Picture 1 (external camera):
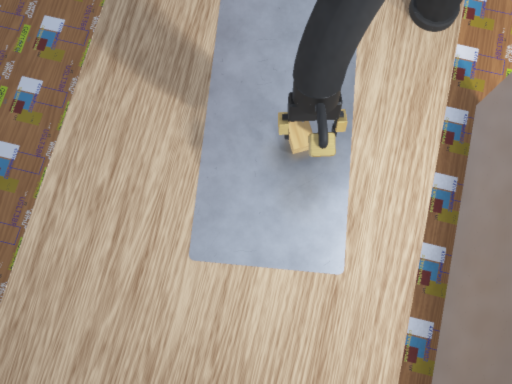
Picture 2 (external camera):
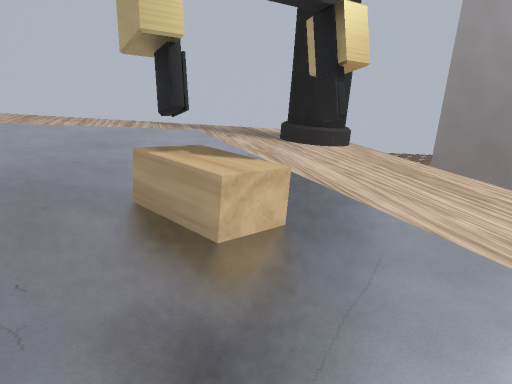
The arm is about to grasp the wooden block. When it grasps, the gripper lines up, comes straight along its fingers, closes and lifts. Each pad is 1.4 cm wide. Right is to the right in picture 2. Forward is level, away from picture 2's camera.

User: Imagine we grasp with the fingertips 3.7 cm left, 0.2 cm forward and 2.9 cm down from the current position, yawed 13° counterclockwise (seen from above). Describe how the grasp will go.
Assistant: It's held firmly, and lifts cleanly.
